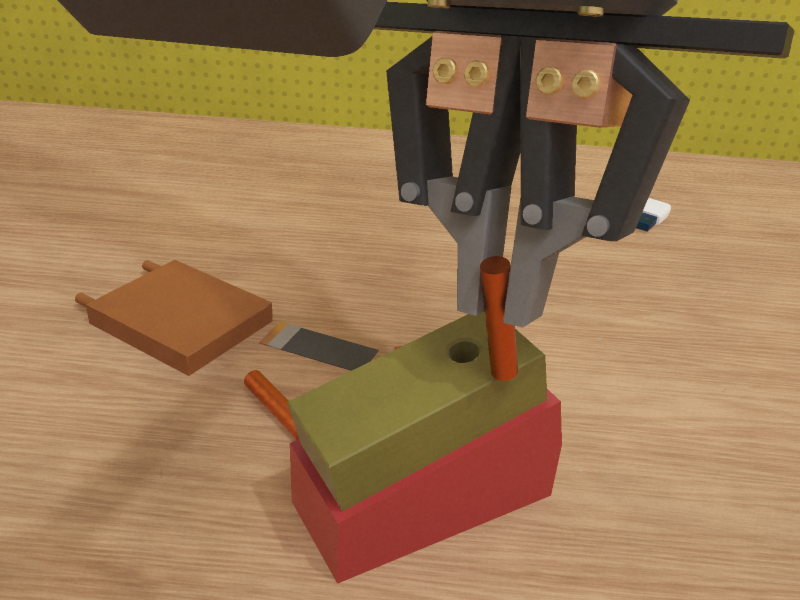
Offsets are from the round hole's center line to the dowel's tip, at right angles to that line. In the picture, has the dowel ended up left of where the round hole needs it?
No

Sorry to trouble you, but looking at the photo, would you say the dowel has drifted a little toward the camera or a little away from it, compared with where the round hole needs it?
toward

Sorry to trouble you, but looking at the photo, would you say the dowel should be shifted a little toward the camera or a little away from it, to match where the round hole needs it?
away
